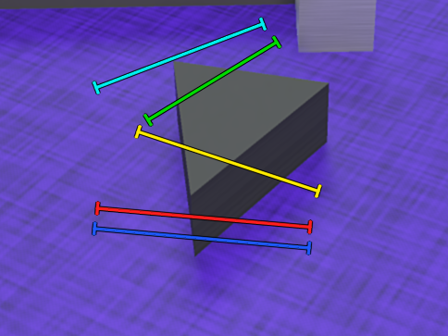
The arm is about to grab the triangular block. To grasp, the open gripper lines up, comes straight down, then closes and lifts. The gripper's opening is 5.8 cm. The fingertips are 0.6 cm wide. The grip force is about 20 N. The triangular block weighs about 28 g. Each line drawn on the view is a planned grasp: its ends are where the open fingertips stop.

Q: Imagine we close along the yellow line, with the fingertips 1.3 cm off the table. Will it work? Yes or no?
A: Yes
